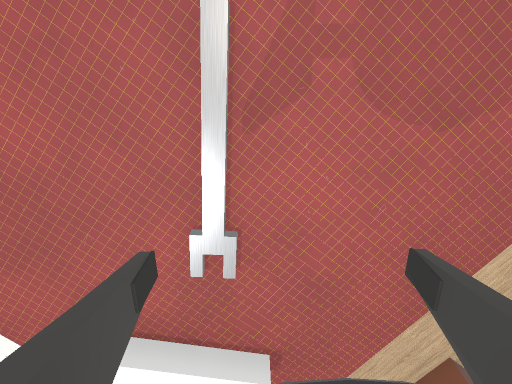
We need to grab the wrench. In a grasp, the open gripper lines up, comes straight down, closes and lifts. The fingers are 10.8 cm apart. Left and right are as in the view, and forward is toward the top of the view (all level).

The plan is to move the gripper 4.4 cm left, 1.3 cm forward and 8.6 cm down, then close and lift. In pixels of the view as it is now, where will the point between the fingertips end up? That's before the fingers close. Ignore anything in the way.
(208, 176)

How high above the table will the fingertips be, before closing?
1.7 cm

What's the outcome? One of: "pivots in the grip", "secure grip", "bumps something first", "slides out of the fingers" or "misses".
misses

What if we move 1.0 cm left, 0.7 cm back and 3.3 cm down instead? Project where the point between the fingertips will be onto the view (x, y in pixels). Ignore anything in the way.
(257, 238)

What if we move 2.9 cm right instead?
(348, 262)

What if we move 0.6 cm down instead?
(280, 254)

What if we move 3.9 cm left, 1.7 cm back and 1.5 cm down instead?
(200, 274)

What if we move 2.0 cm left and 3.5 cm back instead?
(236, 326)

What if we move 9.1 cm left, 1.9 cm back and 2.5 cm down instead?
(106, 266)

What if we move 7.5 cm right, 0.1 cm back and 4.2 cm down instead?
(409, 223)
